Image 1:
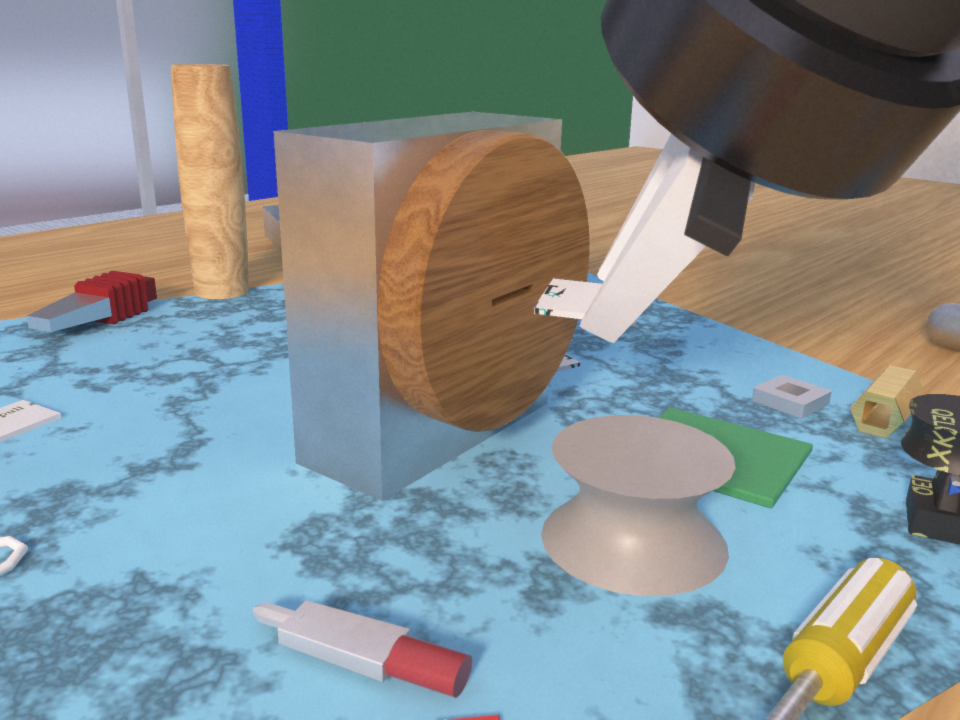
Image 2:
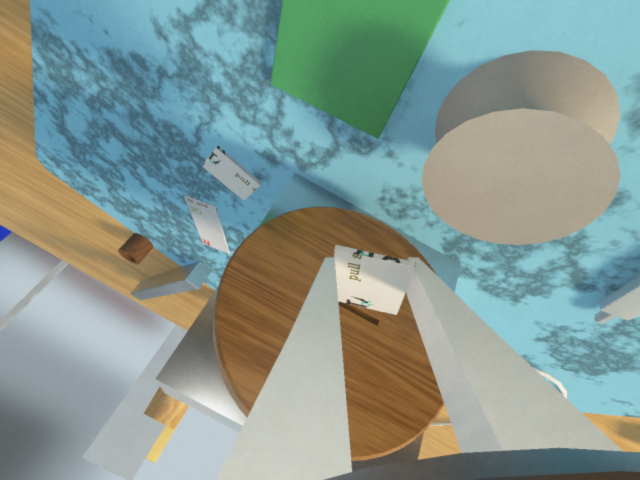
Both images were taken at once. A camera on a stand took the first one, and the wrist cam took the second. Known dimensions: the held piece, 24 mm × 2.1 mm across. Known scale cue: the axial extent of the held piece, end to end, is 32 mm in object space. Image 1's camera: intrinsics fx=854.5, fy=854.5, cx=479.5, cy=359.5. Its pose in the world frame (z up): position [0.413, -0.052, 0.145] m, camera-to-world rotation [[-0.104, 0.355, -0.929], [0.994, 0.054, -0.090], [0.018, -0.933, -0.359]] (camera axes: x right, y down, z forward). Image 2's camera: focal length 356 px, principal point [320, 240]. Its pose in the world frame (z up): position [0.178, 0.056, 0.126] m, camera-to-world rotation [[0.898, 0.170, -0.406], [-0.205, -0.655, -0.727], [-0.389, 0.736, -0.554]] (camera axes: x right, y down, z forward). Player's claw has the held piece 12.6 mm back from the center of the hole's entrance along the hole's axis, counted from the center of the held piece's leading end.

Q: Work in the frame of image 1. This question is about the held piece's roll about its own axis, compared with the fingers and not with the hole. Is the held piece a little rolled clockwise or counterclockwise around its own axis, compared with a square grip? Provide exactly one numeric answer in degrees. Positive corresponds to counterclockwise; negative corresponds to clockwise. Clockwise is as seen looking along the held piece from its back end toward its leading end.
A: -15
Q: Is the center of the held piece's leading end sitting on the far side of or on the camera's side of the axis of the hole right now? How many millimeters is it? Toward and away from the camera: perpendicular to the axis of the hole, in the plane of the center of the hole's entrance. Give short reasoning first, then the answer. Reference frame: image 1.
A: Image 1: leading end at [543, 295], hole at [513, 294]
Image 2: leading end at [364, 305], hole at [351, 308]
Let g be the gap along the axis, d the offset away from image 1's camera, and s the offset downward in image 1
s ≈ -2.1 mm
In image 1 it looks 9.7 mm out along the axis: 0.84 g + 0.54 d = 9.7
In image 2 it looks 2.0 mm across the axis (down is positive): -1.0 d - 0.07 s = 2.0
Solving: g = 12.7 mm, d = -1.9 mm
Final answer: 1.9 mm to the camera's side
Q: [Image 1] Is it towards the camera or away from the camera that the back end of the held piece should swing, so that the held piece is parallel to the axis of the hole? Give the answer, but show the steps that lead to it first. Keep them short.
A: If it were straight, the held piece would be seen about 60° from end-on
It's seen about 77° from end-on
Its back end leans 77 - 60 = 17° away from the camera, so its leading end points towards the camera
Final answer: towards
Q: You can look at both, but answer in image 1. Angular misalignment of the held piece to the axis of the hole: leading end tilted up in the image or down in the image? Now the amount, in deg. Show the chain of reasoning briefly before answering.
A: Leading end at [543, 295]
10 mm back along its center line: [573, 298]
If it were straight, that would be at [569, 301]
The difference has a component of 3.2 px up in the image
At about 3.12 px/mm, that's 3.2 / 3.12 = 1.0 mm
Its back end leans asin(1.0 / 10) = 6° that way, so its leading end points down in the image
Final answer: 6° down
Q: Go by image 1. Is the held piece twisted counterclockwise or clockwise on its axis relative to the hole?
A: counterclockwise
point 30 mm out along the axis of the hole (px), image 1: [590, 312]
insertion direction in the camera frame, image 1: [-0.80, -0.23, 0.55]
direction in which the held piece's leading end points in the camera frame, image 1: [-0.95, -0.13, 0.29]
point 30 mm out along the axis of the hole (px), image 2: [384, 280]
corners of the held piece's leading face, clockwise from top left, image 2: [333, 294], [397, 310], [396, 315], [331, 299]
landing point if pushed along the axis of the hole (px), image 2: [351, 315]
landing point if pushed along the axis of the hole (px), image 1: [511, 288]
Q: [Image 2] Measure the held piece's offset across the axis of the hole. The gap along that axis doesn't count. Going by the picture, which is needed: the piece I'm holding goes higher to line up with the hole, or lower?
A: higher
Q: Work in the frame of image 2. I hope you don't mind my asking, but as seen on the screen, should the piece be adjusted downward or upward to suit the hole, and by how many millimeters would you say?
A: Upward, 2.8 mm
